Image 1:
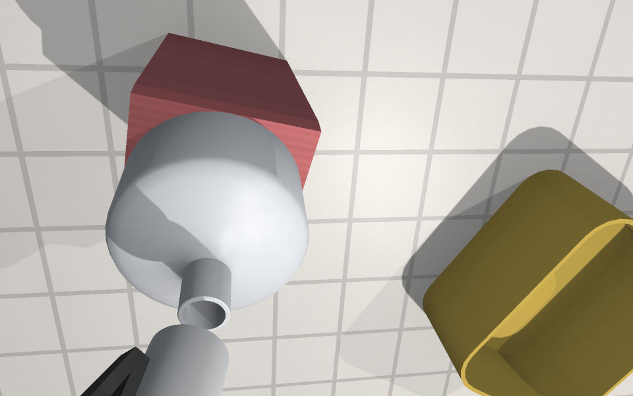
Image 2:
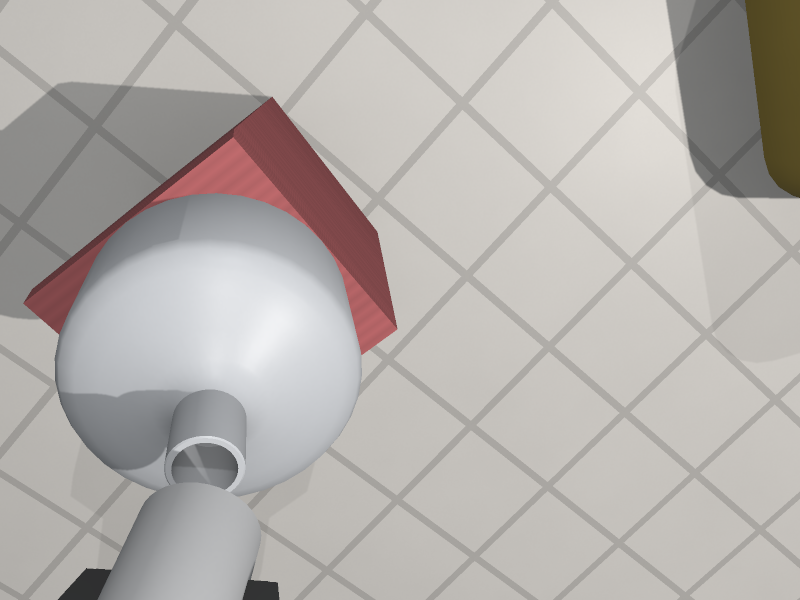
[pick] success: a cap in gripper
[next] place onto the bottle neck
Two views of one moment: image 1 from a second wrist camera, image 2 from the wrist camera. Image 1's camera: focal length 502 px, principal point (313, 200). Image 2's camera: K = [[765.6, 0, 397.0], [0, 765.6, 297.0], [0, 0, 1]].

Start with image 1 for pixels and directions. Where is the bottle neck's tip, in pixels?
(204, 315)
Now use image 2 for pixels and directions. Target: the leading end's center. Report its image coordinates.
(200, 528)
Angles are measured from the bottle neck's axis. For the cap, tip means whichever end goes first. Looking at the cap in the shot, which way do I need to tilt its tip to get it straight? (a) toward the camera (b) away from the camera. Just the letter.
b
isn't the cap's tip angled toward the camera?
yes
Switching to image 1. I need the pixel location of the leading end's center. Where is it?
(189, 354)
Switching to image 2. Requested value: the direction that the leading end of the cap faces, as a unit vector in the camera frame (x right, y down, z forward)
[0.04, -0.46, 0.89]
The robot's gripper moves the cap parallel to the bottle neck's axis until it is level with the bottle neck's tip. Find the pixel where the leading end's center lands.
(204, 486)
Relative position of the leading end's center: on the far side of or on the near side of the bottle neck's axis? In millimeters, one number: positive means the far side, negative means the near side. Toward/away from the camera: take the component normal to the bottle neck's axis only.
+3
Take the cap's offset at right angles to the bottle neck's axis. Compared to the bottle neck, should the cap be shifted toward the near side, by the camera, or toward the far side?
Toward the near side, 3 mm.
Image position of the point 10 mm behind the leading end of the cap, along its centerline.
(181, 580)
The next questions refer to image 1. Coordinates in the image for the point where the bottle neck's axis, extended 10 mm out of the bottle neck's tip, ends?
(201, 348)
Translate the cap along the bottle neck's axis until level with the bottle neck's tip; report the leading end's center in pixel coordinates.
(193, 321)
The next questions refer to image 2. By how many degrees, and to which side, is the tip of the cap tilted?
11.1° to the right
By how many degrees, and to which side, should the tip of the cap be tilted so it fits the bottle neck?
11.1° to the left
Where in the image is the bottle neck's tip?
(205, 469)
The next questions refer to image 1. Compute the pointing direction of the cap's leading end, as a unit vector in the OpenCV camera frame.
[0.04, -0.46, 0.89]
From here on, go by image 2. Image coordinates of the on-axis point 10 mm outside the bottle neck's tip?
(200, 511)
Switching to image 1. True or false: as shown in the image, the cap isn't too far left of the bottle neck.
False
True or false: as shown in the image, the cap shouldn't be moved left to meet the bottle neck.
True
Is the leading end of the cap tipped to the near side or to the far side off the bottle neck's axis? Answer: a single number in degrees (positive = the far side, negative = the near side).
+6.2
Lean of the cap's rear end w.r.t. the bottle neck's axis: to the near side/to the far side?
near side
